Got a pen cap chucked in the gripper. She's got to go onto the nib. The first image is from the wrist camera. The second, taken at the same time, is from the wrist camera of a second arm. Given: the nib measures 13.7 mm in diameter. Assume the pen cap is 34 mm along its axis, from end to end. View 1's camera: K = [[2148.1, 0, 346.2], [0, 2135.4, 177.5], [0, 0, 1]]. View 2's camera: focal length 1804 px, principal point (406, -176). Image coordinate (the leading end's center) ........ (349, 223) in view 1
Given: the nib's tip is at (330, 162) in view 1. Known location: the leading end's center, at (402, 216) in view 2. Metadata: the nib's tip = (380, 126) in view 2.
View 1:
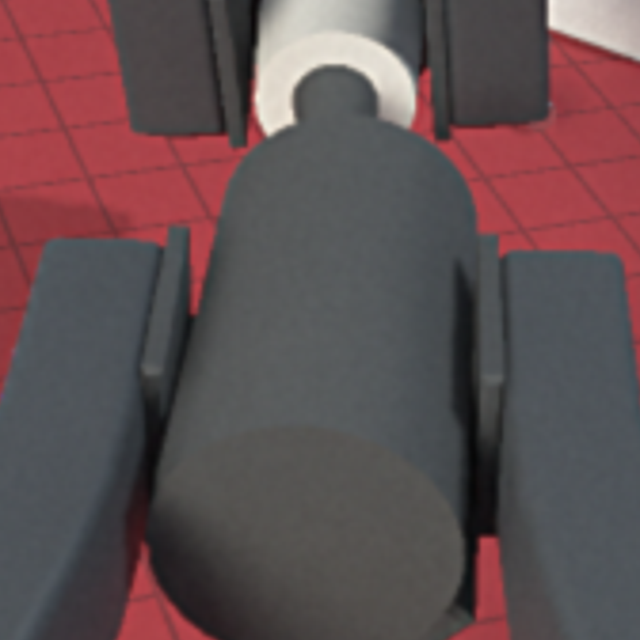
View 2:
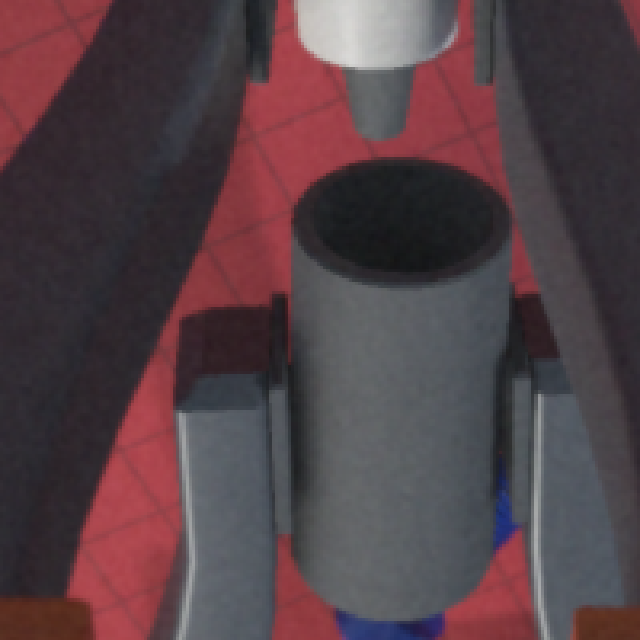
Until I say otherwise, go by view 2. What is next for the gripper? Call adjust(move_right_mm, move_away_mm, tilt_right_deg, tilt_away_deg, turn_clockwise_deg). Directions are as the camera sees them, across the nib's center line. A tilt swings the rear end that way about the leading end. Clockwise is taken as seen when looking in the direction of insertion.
adjust(-1.7, 0.2, 2, 0, 0)

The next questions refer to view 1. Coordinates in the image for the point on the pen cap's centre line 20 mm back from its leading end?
(325, 396)

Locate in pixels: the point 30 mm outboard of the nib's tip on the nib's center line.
(310, 412)

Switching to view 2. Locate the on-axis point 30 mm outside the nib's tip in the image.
(386, 422)

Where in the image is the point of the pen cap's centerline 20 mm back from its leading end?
(396, 411)

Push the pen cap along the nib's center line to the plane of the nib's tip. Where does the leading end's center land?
(401, 126)

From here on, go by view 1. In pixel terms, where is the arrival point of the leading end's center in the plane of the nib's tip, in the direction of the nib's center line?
(353, 160)
